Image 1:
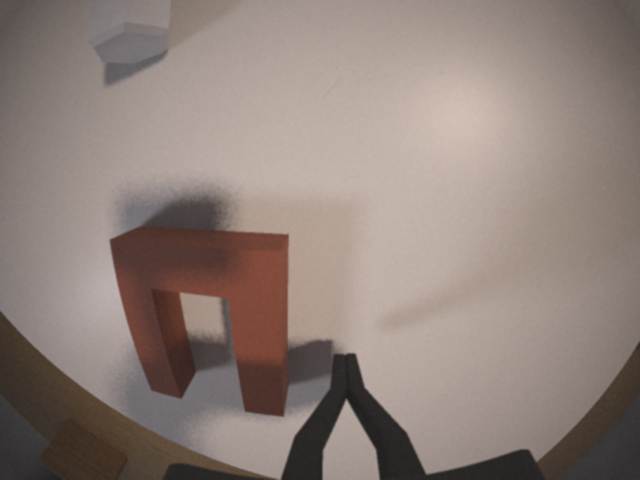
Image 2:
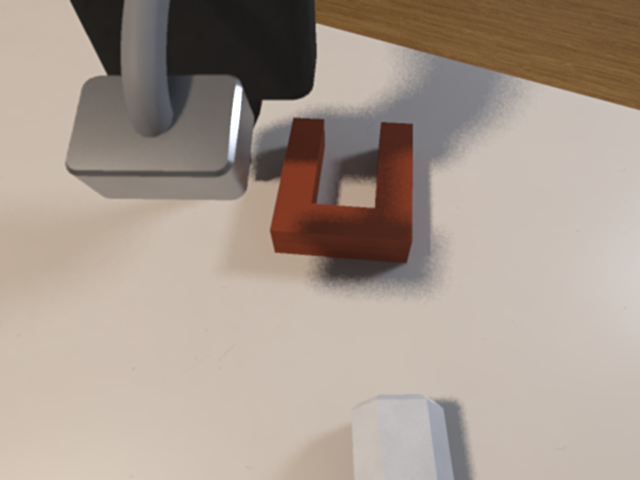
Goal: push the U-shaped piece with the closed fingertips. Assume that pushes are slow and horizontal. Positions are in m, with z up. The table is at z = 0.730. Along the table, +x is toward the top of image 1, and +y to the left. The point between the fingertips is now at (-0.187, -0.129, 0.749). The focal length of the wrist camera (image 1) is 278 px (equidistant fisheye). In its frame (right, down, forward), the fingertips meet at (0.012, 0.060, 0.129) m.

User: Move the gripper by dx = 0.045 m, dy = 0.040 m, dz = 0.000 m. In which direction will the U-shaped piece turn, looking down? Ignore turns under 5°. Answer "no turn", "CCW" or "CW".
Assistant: CCW
